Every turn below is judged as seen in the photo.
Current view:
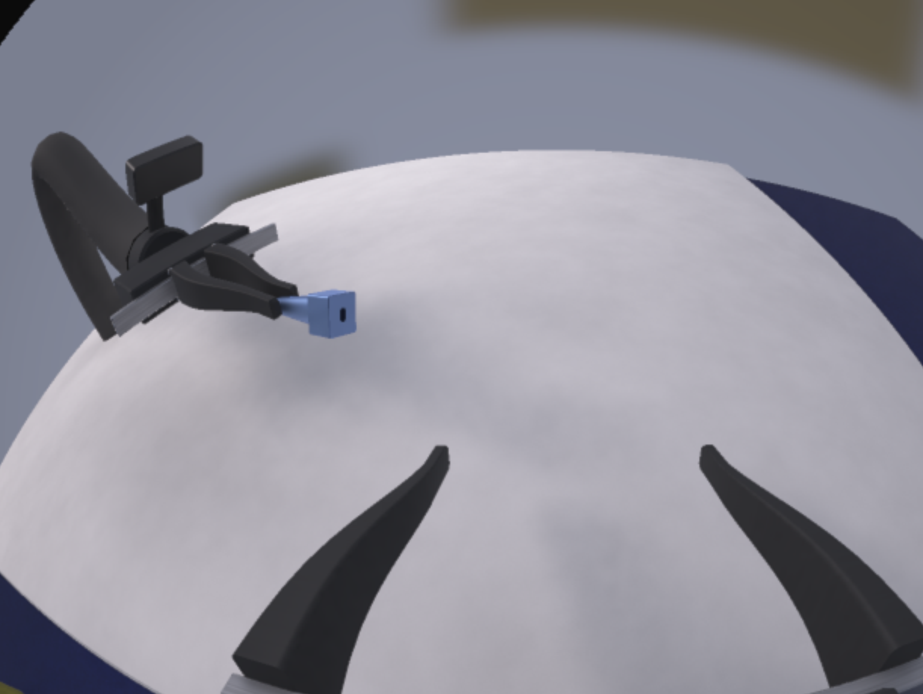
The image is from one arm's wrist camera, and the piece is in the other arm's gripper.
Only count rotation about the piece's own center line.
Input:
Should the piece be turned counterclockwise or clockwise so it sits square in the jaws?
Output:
Counterclockwise
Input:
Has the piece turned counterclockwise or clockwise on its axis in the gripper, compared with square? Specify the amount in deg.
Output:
Clockwise, 18°
